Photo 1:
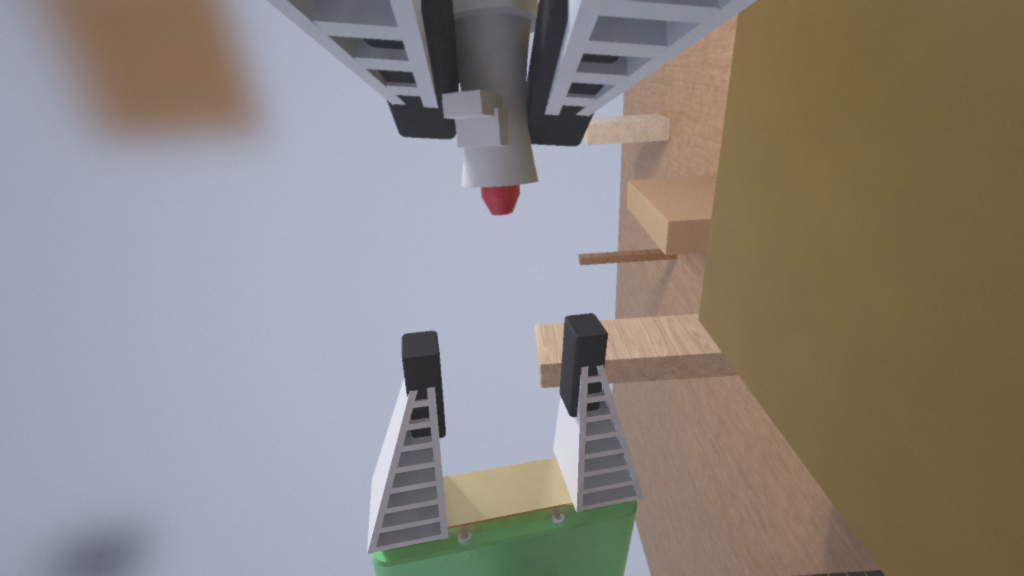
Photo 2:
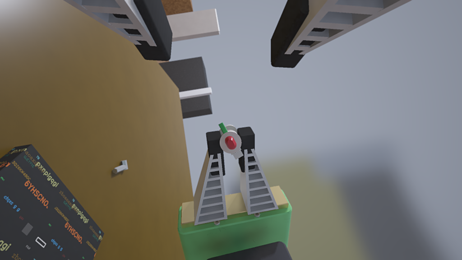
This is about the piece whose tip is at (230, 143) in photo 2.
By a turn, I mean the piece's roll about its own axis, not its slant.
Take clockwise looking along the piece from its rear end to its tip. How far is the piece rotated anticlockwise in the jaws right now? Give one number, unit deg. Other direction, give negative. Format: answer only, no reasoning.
-22
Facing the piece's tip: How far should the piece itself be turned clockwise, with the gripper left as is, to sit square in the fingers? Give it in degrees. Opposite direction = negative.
22
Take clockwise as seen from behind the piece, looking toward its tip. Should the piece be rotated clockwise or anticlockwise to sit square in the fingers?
Anticlockwise
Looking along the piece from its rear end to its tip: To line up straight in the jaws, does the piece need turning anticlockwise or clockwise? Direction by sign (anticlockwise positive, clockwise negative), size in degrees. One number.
22
